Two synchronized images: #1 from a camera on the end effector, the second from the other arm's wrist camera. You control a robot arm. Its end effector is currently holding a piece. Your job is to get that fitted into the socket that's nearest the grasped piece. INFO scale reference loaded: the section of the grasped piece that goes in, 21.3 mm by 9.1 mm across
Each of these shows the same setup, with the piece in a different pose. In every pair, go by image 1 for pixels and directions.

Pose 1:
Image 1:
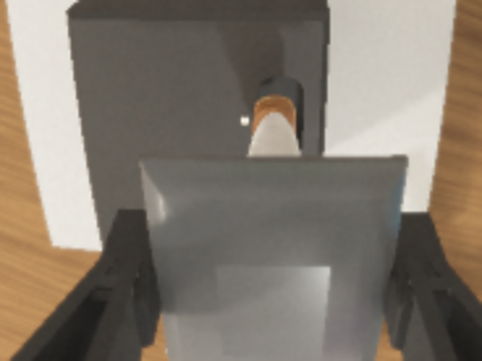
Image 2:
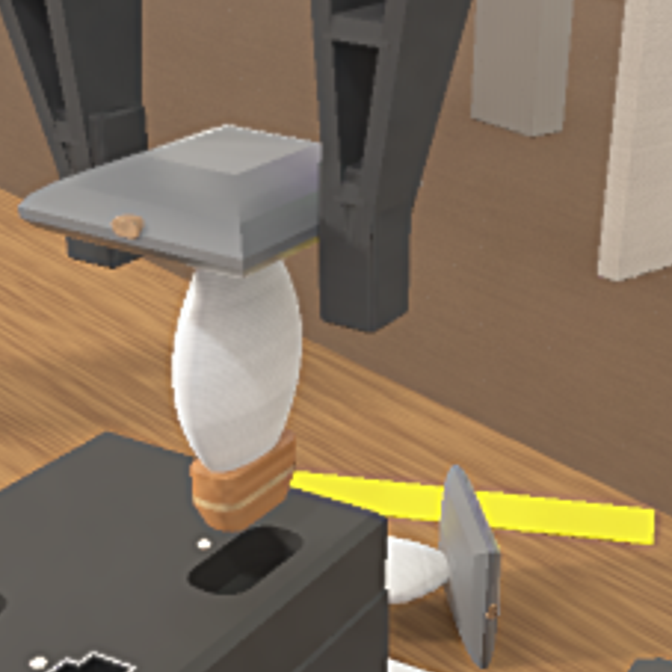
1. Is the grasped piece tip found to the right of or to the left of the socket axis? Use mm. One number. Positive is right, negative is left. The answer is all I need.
-1.3
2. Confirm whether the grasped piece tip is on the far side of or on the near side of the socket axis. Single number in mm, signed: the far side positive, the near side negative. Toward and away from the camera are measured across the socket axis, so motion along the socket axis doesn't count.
-2.5
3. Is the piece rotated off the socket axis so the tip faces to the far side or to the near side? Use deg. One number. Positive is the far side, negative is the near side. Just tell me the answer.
0.0
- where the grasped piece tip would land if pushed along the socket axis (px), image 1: (274, 111)

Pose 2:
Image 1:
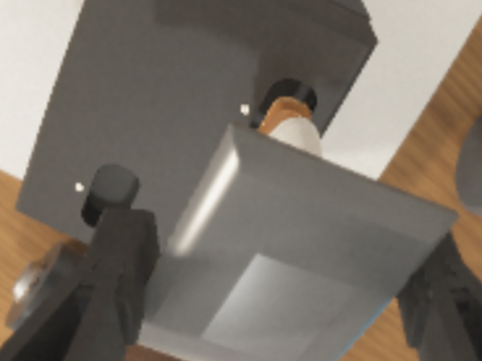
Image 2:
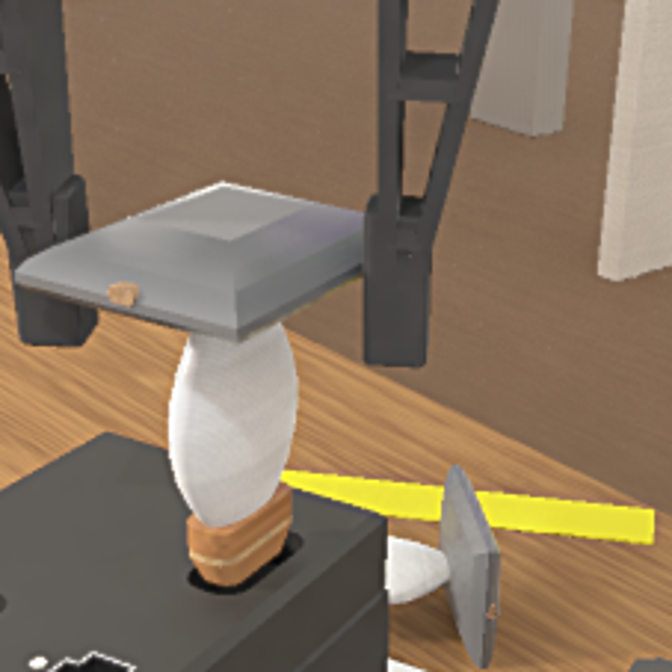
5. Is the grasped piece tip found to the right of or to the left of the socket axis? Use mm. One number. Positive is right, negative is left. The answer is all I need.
-0.5
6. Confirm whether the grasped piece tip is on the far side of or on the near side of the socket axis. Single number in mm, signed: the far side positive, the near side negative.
0.9
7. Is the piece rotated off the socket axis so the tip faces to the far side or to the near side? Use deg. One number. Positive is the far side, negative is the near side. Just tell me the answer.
0.0
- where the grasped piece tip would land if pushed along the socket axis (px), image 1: (276, 126)
